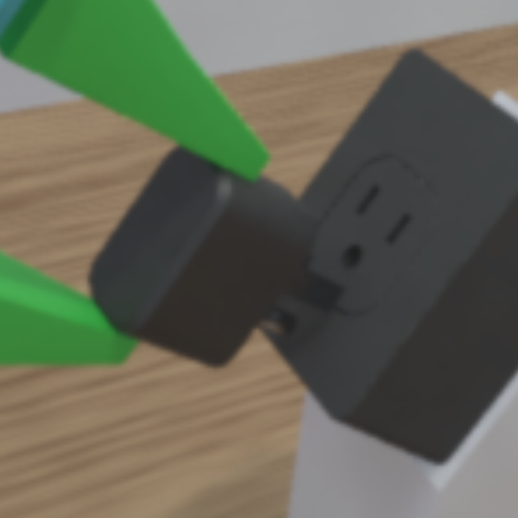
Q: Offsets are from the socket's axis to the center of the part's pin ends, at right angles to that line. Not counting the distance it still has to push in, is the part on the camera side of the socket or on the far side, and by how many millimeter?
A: On the far side, 3.9 mm.
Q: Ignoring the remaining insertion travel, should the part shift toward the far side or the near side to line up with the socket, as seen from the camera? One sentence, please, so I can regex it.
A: It should shift toward the near side.
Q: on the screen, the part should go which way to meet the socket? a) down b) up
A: b
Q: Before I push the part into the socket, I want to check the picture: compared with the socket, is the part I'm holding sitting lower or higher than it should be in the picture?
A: lower
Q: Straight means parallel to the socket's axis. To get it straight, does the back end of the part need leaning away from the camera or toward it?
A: Away from the camera
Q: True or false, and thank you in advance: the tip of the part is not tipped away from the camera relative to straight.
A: False
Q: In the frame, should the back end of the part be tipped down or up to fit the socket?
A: up
